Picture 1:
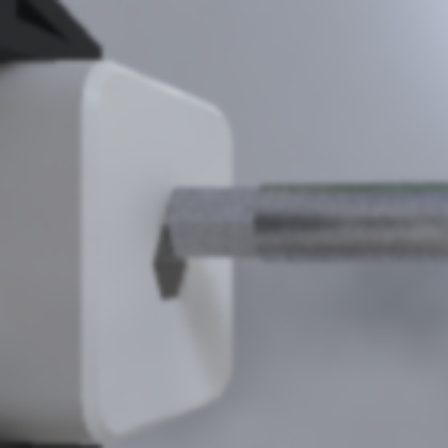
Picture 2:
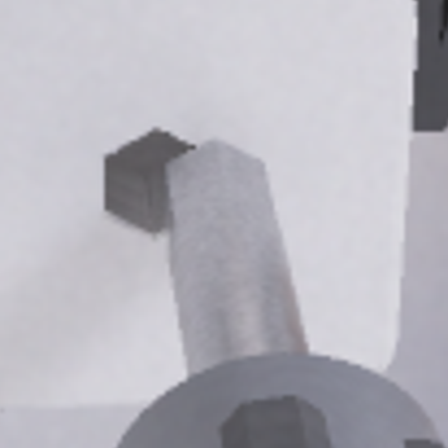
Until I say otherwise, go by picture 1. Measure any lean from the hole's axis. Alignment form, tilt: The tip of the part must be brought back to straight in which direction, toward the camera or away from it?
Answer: The tip must be brought back 2° away from the camera.
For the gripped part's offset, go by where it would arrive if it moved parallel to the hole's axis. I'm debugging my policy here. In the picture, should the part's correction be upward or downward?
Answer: Downward
